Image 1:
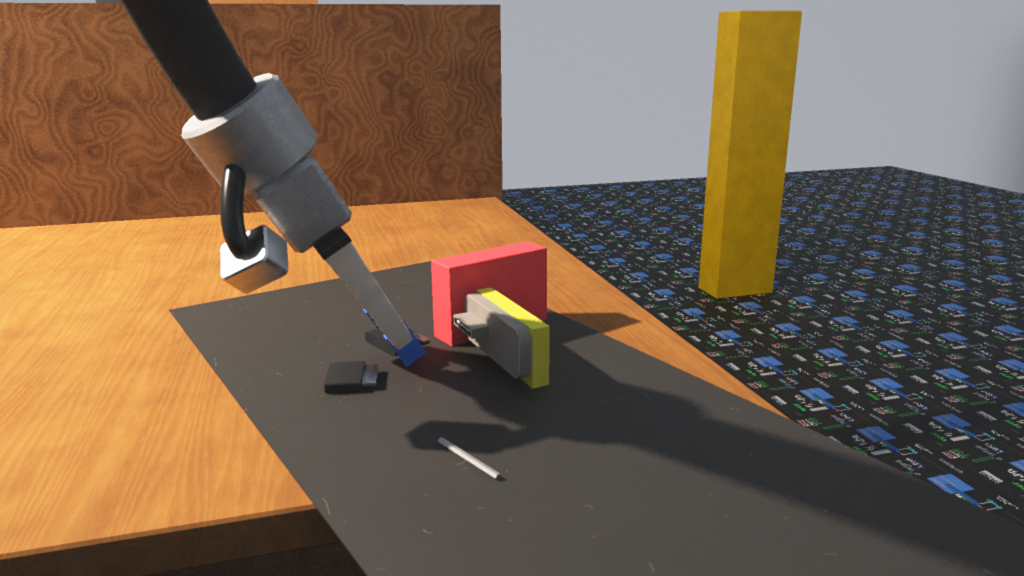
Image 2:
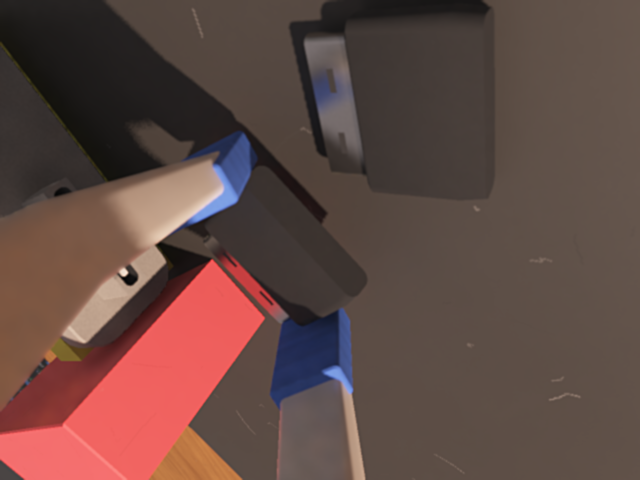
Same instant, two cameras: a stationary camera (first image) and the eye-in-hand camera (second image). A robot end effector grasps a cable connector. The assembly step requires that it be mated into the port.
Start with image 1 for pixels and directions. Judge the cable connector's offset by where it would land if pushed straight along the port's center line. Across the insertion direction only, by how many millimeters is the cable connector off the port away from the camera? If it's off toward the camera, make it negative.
+33.7 mm
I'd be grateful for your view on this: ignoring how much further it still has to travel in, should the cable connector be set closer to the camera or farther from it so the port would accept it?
closer
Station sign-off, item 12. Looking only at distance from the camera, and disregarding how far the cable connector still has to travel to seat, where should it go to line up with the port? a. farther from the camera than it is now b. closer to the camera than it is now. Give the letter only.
b
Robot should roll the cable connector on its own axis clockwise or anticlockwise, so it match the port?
anticlockwise
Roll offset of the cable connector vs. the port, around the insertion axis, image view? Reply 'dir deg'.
cw 4
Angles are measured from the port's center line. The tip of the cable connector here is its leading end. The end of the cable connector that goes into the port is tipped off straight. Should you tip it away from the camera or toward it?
toward
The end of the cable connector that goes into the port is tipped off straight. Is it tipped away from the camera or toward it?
away
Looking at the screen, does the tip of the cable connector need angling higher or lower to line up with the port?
Lower
